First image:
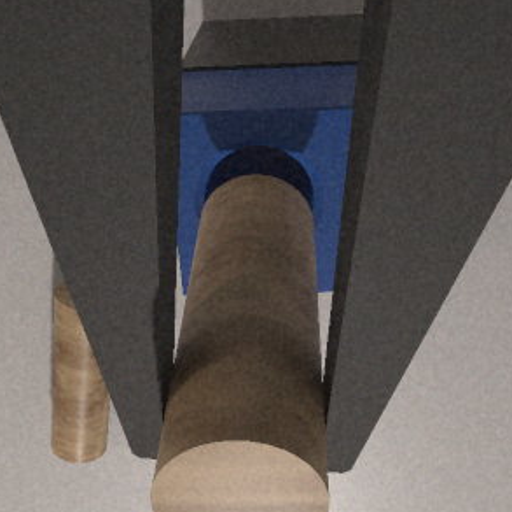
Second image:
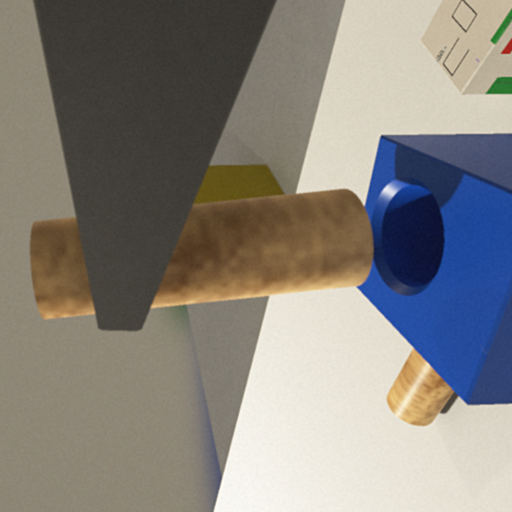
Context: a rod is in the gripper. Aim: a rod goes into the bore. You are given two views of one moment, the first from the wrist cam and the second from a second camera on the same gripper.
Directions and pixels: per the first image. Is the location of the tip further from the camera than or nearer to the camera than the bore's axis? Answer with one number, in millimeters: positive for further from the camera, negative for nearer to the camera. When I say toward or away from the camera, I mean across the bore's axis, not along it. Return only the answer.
0
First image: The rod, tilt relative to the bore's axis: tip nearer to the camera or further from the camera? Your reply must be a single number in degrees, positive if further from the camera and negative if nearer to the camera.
-5
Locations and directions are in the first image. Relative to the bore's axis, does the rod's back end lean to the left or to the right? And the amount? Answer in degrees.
Right, 1°
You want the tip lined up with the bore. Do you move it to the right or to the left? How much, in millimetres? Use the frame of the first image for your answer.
0 mm
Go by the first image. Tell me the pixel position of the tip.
(256, 227)
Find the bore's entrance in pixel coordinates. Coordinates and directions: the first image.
(258, 203)
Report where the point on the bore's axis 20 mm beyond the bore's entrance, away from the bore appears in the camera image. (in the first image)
(255, 240)
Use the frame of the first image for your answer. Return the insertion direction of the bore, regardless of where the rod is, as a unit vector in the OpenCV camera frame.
[0.04, -0.56, 0.83]
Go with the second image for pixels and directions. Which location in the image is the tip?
(347, 237)
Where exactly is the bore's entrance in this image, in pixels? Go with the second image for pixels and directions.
(402, 236)
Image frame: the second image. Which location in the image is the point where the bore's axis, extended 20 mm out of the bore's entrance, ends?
(321, 238)
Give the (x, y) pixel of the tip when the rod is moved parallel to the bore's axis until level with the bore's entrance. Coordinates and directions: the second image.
(402, 236)
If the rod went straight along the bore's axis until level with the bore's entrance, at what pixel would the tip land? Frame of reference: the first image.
(258, 203)
